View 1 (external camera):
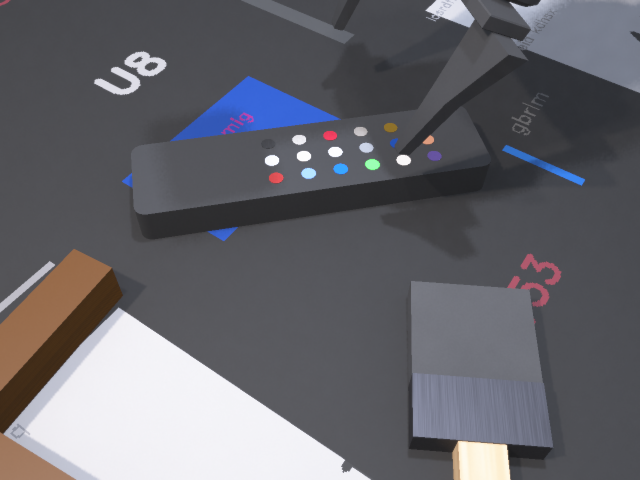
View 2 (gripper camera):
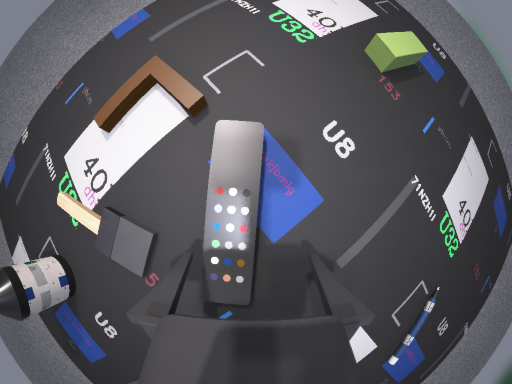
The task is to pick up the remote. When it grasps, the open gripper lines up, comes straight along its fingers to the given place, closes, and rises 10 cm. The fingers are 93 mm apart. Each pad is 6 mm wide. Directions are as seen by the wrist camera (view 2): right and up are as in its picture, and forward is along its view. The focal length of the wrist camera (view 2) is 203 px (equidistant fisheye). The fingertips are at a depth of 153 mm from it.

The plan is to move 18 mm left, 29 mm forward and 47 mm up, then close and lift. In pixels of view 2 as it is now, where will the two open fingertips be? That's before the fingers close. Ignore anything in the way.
(182, 195) and (283, 196)

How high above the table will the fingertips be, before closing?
17 mm

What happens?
It's held firmly, and lifts cleanly.

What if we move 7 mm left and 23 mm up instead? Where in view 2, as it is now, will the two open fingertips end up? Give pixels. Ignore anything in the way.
(183, 225) and (301, 227)

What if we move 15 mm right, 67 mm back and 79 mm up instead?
(177, 127) and (371, 135)

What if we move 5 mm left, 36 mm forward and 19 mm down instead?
(199, 262) and (293, 263)

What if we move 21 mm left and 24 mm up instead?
(166, 224) and (283, 227)
